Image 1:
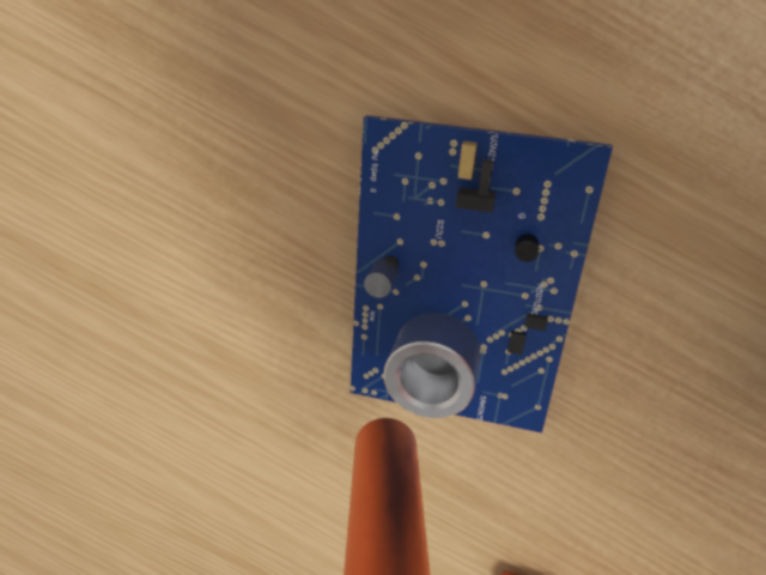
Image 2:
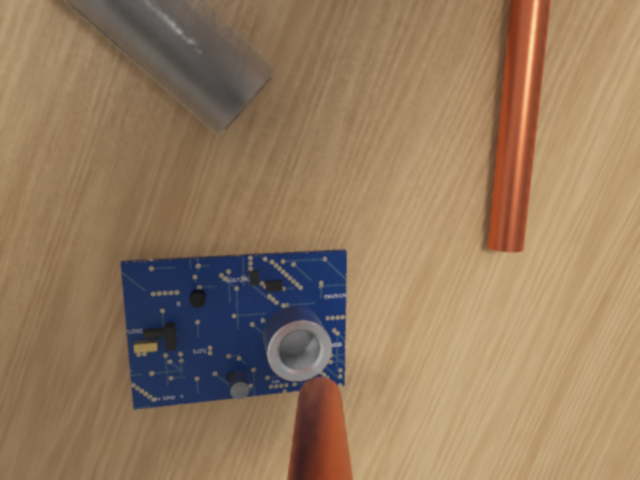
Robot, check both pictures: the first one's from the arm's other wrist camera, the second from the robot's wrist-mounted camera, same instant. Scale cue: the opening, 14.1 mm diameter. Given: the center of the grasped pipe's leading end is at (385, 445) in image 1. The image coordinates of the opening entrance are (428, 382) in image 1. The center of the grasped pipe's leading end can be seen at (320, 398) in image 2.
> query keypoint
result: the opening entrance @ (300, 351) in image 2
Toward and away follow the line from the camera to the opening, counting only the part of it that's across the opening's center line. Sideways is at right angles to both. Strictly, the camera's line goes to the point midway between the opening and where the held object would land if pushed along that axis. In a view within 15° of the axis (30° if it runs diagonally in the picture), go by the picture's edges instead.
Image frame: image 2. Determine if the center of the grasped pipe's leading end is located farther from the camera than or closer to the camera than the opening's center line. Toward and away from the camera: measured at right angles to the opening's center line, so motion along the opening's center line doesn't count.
Farther
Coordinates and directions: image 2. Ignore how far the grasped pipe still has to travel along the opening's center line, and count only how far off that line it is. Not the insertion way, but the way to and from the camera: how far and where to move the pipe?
5.2 mm closer to the camera
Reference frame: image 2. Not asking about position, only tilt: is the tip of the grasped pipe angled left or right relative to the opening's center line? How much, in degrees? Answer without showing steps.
Right, 7 degrees
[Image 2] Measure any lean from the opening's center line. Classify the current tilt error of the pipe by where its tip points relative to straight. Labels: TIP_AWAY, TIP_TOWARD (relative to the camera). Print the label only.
TIP_AWAY
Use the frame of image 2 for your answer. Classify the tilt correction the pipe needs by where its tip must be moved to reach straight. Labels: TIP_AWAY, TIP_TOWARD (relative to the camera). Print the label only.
TIP_TOWARD
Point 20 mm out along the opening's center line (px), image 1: (411, 438)
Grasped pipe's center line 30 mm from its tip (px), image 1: (386, 545)
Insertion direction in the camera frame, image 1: [0.24, -0.44, 0.87]
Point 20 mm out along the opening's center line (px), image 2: (312, 381)
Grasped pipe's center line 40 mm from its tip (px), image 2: (320, 459)
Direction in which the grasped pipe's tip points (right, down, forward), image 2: [0.00, 0.00, 1.00]
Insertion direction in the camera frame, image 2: [-0.22, -0.22, 0.95]
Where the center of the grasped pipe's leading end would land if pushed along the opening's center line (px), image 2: (305, 364)
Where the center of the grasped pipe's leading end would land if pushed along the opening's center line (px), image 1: (407, 384)
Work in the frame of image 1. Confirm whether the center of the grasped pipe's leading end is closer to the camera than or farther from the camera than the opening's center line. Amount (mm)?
Farther, 2.6 mm
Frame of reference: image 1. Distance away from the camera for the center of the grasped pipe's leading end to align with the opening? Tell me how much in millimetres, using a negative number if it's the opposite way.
-2.6
